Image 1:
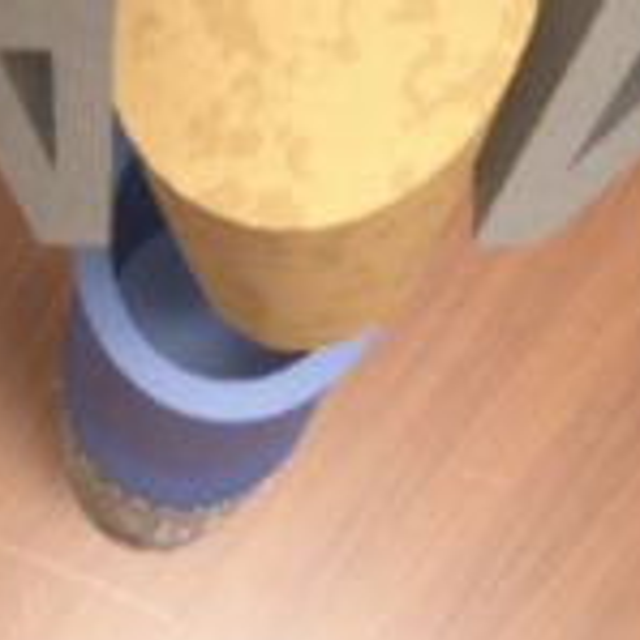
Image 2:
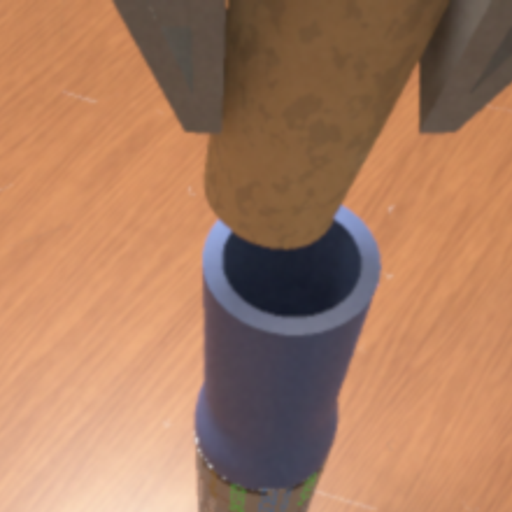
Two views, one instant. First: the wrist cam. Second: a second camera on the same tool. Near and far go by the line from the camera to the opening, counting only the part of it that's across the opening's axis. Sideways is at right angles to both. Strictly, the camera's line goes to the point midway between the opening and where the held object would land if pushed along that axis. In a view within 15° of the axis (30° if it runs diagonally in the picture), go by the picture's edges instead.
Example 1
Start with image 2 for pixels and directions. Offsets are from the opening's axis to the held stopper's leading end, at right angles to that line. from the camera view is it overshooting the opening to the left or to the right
to the left
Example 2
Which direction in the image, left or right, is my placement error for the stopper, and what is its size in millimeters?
Left, 4.7 mm
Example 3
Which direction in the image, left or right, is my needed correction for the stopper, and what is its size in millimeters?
Right, 4.7 mm
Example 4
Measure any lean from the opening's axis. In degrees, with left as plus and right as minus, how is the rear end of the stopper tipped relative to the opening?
-10°
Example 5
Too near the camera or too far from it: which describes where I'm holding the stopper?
Too far from it.
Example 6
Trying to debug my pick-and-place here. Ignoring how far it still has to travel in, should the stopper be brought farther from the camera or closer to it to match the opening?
Closer
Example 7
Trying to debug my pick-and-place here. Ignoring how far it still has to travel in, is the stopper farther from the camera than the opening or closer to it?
Farther
